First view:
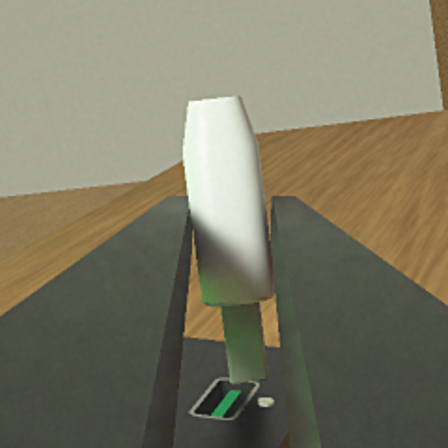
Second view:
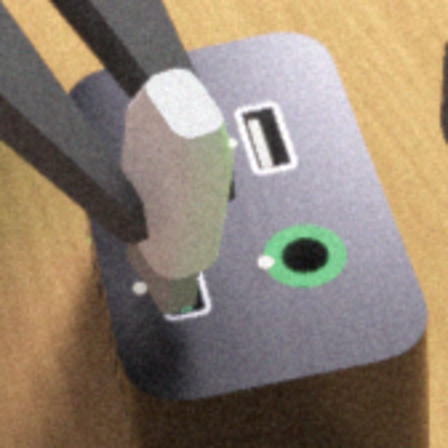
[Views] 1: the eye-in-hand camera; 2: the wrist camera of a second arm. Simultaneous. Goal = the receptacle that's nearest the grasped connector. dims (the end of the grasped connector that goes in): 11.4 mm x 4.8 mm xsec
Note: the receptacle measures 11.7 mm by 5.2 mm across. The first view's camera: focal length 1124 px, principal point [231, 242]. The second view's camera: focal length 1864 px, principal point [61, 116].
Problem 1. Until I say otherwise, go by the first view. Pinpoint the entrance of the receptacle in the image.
[225, 398]
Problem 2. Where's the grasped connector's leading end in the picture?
[249, 371]
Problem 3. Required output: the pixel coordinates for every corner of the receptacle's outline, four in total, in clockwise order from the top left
[220, 379], [257, 383], [231, 419], [191, 414]
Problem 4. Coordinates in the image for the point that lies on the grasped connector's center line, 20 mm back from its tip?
[230, 219]
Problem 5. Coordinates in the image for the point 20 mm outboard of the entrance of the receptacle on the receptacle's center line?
[225, 250]
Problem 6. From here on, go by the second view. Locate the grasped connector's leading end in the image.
[160, 279]
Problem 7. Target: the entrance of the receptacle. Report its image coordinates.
[179, 281]
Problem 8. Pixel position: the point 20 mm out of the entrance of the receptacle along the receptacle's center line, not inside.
[165, 179]
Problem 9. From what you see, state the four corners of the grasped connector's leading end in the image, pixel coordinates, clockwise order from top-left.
[125, 254], [156, 242], [197, 305], [164, 317]
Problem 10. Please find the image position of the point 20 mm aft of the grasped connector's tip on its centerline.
[173, 184]
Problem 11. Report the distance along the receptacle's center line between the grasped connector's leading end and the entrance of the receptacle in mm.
3 mm
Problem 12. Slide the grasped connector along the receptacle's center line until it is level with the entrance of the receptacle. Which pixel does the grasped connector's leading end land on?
[163, 295]
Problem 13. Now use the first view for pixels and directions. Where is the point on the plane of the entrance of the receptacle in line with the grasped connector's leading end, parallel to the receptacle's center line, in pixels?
[249, 395]
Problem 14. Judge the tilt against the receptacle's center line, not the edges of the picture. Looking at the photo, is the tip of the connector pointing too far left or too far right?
It's pointing too far right.
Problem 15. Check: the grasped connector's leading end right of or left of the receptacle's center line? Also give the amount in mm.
3 mm right
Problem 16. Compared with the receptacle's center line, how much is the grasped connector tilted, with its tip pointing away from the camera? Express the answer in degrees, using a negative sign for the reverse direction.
-9
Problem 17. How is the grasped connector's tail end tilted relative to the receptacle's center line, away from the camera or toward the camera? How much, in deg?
9° away
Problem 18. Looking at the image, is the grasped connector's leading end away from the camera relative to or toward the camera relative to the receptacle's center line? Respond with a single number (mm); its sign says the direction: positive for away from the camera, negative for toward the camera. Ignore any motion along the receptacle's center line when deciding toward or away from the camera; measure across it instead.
1
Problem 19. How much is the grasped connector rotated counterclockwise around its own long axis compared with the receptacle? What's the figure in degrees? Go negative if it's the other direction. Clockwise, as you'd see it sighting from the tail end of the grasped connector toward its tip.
17
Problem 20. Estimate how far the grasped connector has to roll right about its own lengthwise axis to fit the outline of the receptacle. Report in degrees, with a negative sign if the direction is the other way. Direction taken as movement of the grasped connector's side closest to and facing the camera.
-17
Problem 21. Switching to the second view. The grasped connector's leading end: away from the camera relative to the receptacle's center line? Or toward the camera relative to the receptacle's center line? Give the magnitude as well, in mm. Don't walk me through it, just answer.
2 mm toward
